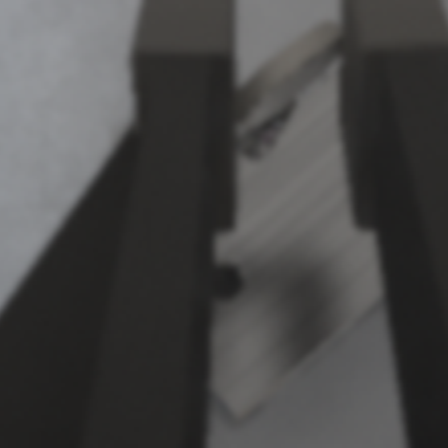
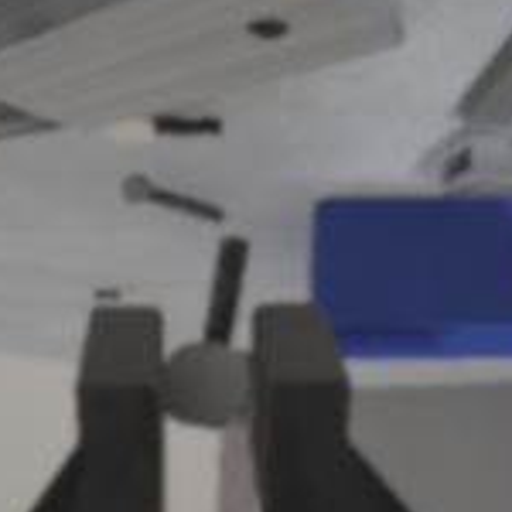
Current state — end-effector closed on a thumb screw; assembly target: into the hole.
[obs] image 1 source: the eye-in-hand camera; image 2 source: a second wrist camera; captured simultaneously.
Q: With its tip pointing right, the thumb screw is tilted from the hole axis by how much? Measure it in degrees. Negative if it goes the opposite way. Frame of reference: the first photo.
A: -8
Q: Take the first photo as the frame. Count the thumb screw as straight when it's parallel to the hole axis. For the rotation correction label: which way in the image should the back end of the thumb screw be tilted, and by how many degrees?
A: Left, 8°
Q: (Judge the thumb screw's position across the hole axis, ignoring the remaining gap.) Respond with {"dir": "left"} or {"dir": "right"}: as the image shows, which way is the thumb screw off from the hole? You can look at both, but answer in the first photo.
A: {"dir": "right"}
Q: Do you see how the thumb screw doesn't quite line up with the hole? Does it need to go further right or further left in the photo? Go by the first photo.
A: It needs to go further left.
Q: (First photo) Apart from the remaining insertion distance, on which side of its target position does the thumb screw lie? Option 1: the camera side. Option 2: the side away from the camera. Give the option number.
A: 2
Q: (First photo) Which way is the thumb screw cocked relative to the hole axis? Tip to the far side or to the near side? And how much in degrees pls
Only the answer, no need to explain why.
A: near side, 1 deg
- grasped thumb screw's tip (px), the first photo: (254, 145)
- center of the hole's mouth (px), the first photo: (224, 281)
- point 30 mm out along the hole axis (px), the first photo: (229, 220)
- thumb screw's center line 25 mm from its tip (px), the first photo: (296, 61)
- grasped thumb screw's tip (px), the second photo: (235, 239)
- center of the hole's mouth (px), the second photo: (268, 29)
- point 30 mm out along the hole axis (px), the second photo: (266, 237)
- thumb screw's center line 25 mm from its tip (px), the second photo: (203, 410)
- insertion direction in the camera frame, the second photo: [0.04, -0.96, 0.29]
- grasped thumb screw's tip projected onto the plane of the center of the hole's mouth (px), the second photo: (239, 62)
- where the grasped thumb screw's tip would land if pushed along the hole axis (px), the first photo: (245, 212)
